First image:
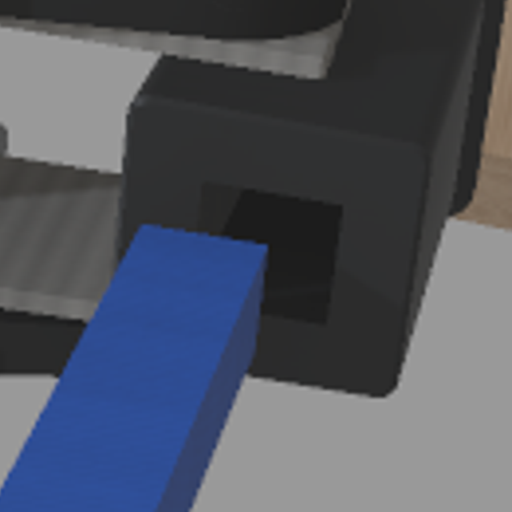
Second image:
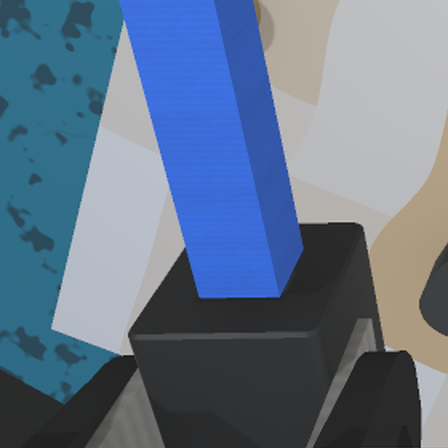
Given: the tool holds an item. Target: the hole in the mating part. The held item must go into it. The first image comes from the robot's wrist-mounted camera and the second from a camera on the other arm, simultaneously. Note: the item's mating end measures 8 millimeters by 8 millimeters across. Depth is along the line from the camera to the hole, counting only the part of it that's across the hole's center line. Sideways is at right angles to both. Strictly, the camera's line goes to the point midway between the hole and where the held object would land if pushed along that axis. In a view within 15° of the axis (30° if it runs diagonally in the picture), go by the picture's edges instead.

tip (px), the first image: (199, 286)
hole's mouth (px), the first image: (265, 254)
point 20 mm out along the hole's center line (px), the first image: (197, 410)
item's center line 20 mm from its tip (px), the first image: (123, 452)
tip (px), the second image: (253, 274)
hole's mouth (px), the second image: (253, 274)
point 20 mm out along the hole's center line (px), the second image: (212, 109)
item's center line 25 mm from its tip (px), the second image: (201, 52)
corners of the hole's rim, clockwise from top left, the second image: (226, 249), (308, 247), (282, 300), (194, 302)
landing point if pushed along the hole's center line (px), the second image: (258, 294)
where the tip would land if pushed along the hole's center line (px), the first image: (208, 267)
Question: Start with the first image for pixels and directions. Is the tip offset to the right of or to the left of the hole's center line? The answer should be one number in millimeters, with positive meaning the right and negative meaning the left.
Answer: -2.9
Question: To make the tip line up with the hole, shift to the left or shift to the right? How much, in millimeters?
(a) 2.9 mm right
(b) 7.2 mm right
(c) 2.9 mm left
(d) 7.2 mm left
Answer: a
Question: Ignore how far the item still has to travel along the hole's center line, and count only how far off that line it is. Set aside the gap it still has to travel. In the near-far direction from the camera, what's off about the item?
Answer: It's too far from the camera.
